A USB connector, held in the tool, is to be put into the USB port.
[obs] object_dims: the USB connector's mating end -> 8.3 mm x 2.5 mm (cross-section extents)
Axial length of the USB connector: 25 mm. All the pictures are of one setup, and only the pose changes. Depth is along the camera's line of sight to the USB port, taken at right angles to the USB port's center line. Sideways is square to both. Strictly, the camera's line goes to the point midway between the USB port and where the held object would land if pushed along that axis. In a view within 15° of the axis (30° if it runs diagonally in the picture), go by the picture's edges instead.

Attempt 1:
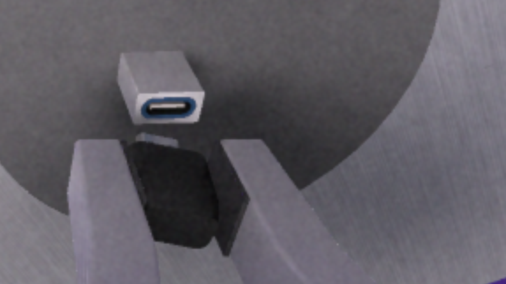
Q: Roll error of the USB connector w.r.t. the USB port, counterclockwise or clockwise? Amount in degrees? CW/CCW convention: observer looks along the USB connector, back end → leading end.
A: clockwise, 12 deg
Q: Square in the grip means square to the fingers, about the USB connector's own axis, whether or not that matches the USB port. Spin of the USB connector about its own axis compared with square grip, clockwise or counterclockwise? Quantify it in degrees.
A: clockwise, 9 deg
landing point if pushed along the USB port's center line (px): [149, 122]

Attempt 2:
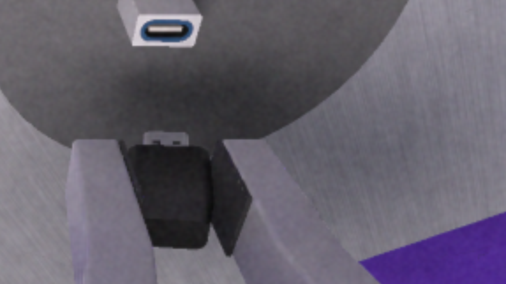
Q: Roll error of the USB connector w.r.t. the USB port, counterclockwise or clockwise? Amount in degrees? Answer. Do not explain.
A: counterclockwise, 8 deg
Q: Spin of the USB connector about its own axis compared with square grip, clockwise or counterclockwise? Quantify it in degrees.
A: counterclockwise, 8 deg
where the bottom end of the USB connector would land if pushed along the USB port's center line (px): [141, 75]

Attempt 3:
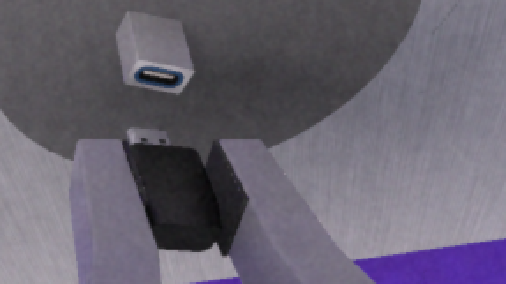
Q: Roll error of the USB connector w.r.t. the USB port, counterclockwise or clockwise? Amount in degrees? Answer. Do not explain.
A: counterclockwise, 2 deg
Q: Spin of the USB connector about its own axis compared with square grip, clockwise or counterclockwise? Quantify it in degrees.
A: clockwise, 10 deg
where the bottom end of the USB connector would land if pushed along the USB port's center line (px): [133, 62]

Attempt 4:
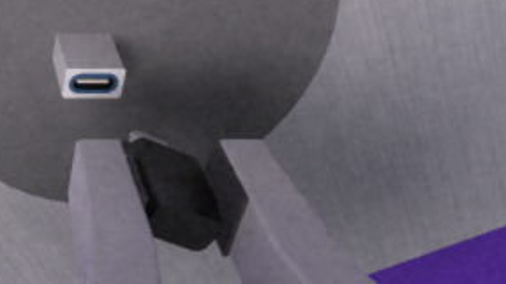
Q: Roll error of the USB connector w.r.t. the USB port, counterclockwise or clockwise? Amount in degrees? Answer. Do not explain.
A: clockwise, 24 deg
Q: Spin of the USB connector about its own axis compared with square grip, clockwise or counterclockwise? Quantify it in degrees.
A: clockwise, 24 deg
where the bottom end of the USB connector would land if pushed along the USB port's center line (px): [124, 80]
